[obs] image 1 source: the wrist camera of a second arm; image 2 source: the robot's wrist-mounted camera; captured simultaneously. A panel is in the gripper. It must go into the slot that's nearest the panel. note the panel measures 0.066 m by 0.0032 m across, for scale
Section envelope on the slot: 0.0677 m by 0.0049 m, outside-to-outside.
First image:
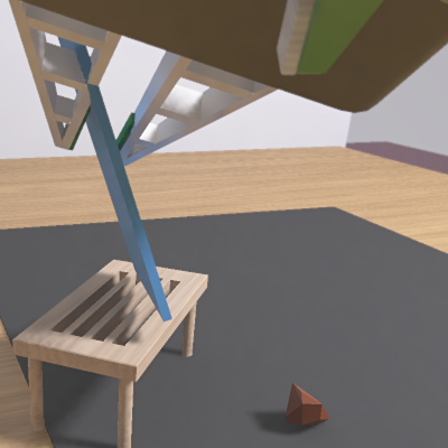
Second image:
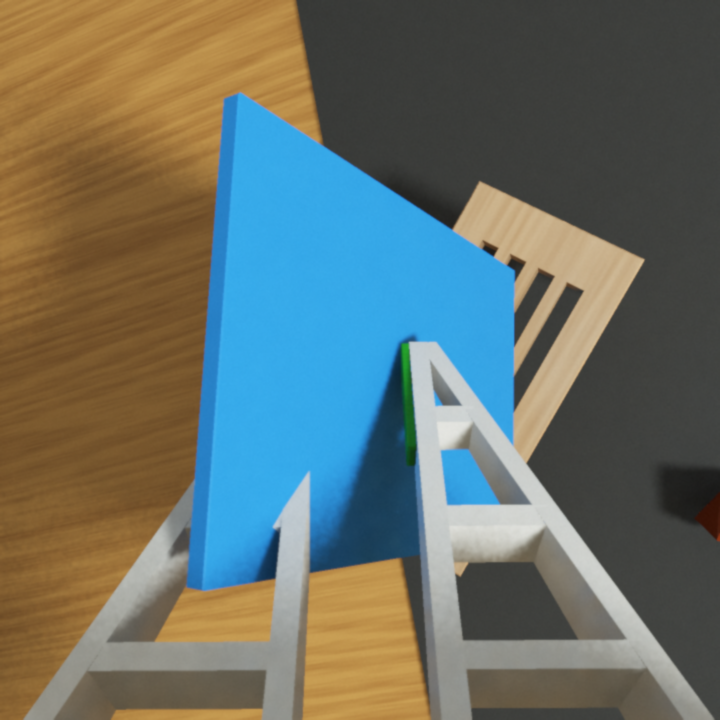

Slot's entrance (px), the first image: (150, 308)
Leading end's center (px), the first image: (151, 291)
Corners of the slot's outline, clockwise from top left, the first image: (170, 279), (180, 281), (124, 346), (111, 343)
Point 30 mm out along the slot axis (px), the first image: (153, 235)
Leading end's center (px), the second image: (507, 401)
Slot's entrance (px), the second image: (508, 402)
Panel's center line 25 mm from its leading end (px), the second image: (462, 389)
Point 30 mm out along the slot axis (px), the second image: (500, 401)
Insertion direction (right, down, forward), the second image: [0.27, 0.07, 0.96]
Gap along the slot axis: 0.0071 m
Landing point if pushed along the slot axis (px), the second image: (509, 401)
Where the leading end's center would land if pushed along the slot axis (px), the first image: (150, 308)
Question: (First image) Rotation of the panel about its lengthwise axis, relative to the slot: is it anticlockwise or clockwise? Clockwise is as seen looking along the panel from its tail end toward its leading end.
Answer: Anticlockwise
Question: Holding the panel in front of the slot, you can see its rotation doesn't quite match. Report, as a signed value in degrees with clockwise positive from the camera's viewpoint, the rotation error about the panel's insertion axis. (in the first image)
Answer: -30 degrees
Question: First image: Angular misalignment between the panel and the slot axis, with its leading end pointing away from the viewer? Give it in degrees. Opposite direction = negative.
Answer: -1
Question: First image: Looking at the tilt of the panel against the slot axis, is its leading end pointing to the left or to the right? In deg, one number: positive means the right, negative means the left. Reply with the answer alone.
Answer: 20
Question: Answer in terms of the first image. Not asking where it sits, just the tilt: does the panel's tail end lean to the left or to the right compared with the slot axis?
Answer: Left
